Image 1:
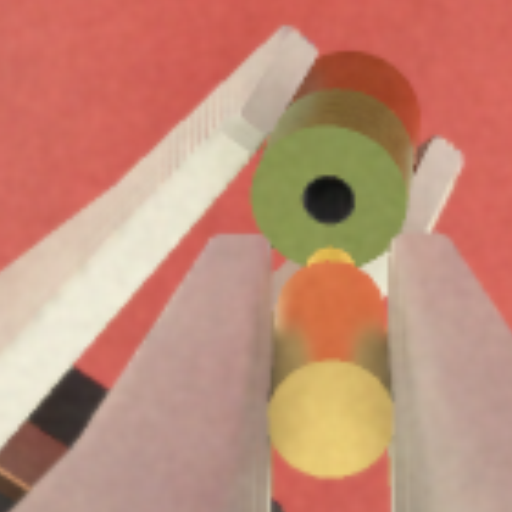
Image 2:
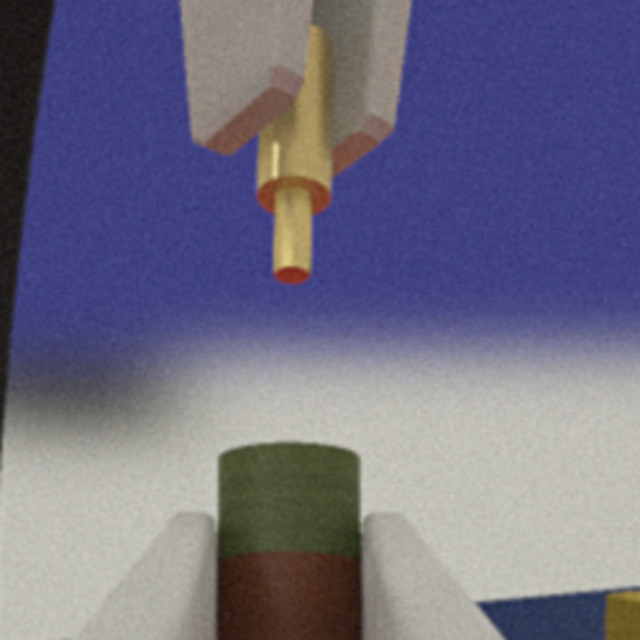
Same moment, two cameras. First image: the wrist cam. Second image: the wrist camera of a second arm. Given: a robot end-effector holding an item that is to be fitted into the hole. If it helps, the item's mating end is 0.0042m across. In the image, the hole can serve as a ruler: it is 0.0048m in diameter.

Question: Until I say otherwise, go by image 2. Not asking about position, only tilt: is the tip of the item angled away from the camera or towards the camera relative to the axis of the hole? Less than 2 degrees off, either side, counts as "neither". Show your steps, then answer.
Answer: Tip at (291, 275)
20 mm back along its center line: (295, 124)
If it were straight, that would be at (291, 110)
The difference has a component of 12.3 px away from the camera
At about 4.38 px/mm, that's 12.3 / 4.38 = 2.8 mm
Its back end leans asin(2.8 / 20) = 8° that way, so its tip points towards the camera
Answer: towards
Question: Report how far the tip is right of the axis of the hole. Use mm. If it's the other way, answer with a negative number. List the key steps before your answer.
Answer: Tip at (291, 275), hole at (289, 459)
Gap along the axis ≈ 22.0 mm
Pushed straight in, it lands at (292, 466)
Its miss has a component of 3.2 px right
Scale that way ≈ 9.29 px/mm
Offset = 3.2 / 9.29 = 0.3 mm
Answer: +0.3
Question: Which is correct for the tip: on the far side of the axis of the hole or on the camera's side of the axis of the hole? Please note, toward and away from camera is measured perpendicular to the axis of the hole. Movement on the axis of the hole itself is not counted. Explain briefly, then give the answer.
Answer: Image 2: tip at (291, 275), hole at (289, 459)
Image 1: tip at (330, 270), hole at (328, 200)
Let g be the gap along the axis, d the offset away from image 2's camera, and s the offset to the right in image 2
s ≈ 0.3 mm
In image 2 it looks 20.6 mm out along the axis: 0.97 g - 0.23 d = 20.6
In image 1 it looks 5.7 mm out along the axis: 0.39 g - 0.85 d + 0.35 s = 5.7
Solving: g = 22.1 mm, d = 3.5 mm
Answer: far side
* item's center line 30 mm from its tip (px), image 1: (331, 414)
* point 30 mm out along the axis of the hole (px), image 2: (288, 194)
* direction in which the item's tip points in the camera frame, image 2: [-0.01, 0.95, -0.31]
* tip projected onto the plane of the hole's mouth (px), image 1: (353, 174)
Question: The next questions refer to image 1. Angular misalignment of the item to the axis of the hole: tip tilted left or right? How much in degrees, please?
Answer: left, 4 degrees
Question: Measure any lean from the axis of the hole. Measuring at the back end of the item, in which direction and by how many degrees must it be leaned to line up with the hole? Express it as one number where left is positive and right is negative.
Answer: +4°
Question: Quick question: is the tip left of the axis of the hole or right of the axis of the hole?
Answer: right
